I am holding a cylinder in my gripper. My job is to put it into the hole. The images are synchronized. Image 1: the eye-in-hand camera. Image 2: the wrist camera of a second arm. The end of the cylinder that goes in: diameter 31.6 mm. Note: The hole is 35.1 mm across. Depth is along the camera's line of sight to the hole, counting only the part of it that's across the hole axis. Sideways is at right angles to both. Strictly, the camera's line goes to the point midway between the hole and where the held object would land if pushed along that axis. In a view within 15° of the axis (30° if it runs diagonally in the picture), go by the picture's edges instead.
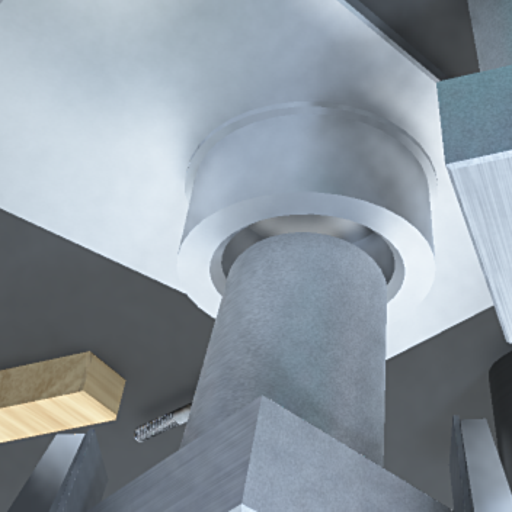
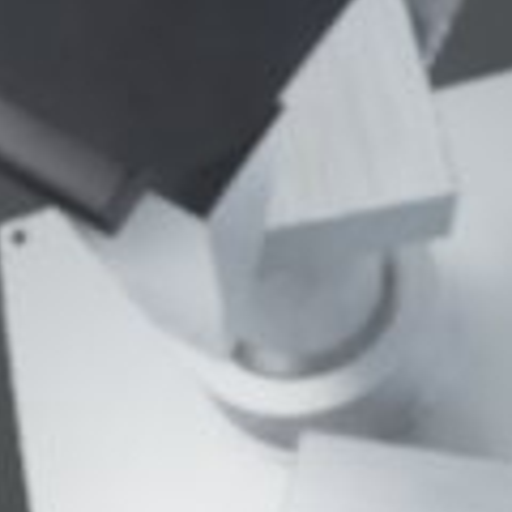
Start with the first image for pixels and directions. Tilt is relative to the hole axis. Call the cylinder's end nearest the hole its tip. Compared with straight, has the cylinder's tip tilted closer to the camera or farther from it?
Farther from the camera.

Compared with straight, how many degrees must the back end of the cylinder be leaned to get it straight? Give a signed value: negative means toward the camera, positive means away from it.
+11°

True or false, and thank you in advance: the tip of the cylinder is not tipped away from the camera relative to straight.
False

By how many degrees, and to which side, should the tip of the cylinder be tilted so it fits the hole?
3° to the left

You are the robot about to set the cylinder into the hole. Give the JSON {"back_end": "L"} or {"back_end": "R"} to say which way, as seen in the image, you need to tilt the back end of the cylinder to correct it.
{"back_end": "R"}
